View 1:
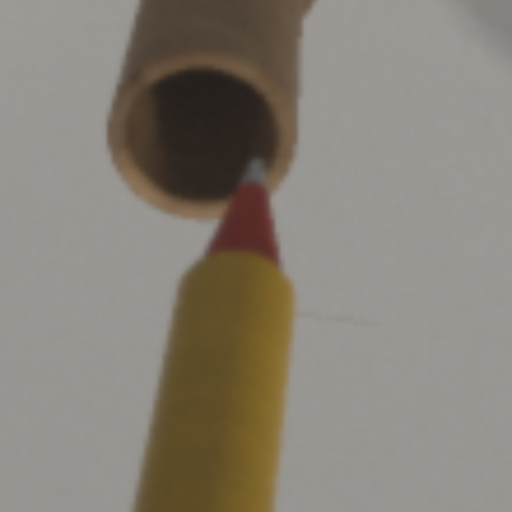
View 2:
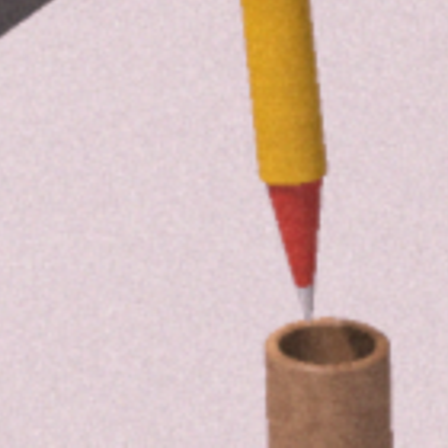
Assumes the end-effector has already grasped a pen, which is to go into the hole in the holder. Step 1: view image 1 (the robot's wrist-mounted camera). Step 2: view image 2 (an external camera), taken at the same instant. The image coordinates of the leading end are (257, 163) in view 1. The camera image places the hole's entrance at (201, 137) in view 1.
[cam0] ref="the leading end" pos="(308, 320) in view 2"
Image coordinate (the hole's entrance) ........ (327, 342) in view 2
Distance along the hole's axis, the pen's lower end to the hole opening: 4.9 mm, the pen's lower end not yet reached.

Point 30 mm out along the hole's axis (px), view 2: (321, 124)
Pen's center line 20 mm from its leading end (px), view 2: (292, 169)
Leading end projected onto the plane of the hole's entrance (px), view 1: (259, 138)
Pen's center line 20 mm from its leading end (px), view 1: (235, 305)
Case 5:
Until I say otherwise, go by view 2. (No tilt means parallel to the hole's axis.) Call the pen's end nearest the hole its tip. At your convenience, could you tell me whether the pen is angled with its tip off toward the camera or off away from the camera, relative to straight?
Toward
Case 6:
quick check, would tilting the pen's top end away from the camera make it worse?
yes
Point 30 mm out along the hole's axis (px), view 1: (175, 315)
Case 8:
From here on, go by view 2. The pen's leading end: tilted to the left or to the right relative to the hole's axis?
Right
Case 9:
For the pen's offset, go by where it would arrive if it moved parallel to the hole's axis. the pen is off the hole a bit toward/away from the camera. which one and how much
toward, 4.5 mm
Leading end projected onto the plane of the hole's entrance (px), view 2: (309, 356)
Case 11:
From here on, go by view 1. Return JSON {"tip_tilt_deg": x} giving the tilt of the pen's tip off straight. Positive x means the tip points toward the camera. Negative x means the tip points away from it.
{"tip_tilt_deg": 7}
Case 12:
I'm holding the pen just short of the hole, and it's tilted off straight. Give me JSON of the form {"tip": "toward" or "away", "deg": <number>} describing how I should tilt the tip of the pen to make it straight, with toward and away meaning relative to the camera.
{"tip": "away", "deg": 7}
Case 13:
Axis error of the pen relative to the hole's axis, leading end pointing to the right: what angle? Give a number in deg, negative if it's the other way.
2
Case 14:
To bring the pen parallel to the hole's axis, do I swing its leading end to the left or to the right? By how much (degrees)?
2° left
